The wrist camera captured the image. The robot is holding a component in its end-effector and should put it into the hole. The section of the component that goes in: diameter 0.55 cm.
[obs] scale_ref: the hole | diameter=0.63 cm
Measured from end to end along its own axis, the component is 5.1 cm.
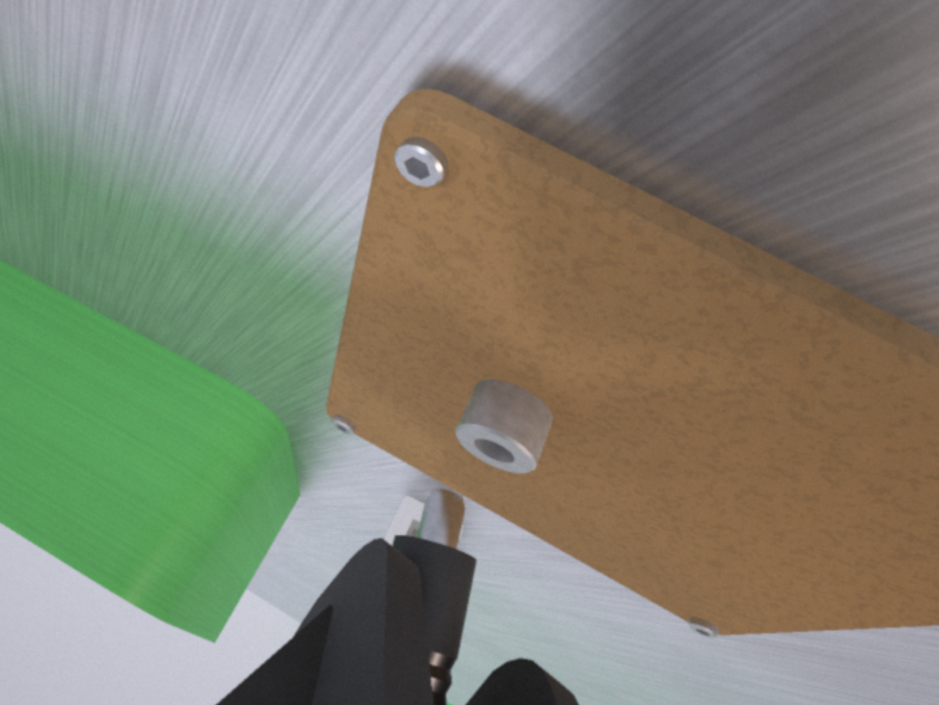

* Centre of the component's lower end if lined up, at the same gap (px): x=470, y=508
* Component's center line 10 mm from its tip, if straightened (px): x=415, y=568
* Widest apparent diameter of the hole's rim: 44 px
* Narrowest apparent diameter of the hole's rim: 16 px
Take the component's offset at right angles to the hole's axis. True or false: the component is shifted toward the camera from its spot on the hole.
True
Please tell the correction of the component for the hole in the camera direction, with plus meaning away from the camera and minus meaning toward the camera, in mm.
+1.4 mm
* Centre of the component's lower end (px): x=447, y=493
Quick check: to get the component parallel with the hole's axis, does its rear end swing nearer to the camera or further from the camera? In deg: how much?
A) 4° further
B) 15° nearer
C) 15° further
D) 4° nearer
D
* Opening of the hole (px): x=494, y=450
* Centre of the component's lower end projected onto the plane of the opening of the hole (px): x=472, y=436
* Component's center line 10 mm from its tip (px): x=429, y=574
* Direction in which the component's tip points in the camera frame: [0.25, -0.79, 0.56]
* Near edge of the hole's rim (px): x=497, y=443
